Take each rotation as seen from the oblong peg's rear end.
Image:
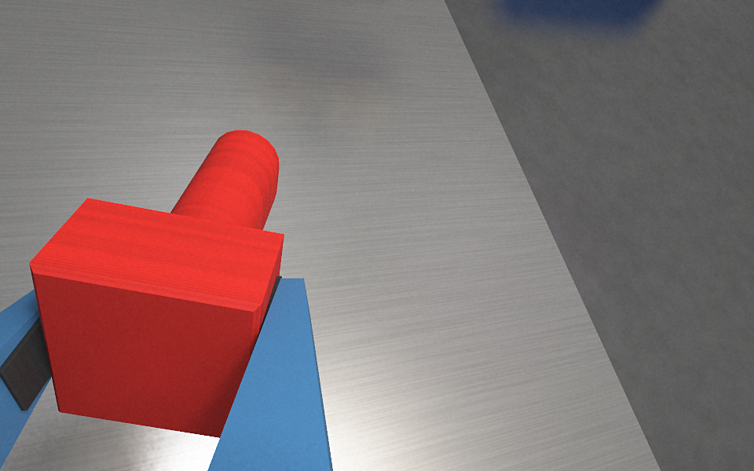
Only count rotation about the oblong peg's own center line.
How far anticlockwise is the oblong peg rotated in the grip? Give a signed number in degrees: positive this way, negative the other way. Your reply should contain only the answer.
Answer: -14
